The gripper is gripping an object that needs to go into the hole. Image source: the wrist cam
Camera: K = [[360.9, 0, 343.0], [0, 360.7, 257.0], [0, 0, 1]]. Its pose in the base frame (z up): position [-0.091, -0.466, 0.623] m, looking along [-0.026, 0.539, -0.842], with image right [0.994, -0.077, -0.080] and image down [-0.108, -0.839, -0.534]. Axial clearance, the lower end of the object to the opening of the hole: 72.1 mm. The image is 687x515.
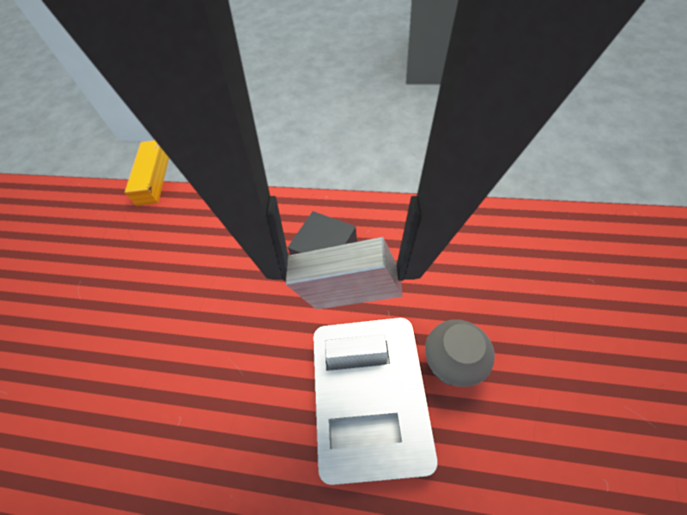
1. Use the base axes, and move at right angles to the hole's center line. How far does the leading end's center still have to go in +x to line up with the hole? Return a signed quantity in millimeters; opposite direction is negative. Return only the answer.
-3.5
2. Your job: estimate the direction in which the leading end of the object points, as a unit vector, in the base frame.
[0.27, 0.05, -0.96]
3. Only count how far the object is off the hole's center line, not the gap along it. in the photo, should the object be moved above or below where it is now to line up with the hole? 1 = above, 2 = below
2
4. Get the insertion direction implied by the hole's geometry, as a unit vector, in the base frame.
[0.00, 0.00, -1.00]
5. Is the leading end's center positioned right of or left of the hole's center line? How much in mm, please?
right, 1.1 mm
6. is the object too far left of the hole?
no
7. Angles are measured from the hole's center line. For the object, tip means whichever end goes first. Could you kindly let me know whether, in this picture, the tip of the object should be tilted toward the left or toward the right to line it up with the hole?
The tip should be tilted toward the left.
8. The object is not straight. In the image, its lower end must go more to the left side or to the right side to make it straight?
left
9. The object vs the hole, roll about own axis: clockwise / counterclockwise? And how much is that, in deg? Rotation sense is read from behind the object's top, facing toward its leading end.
clockwise, 4°
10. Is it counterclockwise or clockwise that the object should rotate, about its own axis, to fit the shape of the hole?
counterclockwise
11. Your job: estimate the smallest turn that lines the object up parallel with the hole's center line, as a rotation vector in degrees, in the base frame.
[-3, 16, 0]
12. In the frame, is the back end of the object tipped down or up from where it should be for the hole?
down
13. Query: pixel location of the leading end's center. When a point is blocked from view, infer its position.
[357, 290]
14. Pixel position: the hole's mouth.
[364, 430]
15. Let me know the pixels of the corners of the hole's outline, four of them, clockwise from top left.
[328, 418], [397, 412], [402, 442], [330, 449]
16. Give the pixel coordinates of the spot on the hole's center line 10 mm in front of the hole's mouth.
[363, 427]
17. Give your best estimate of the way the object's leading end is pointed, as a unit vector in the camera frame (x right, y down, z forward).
[0.34, 0.45, 0.83]
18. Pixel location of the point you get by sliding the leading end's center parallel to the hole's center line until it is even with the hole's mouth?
[364, 358]
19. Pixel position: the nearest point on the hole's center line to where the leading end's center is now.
[356, 395]
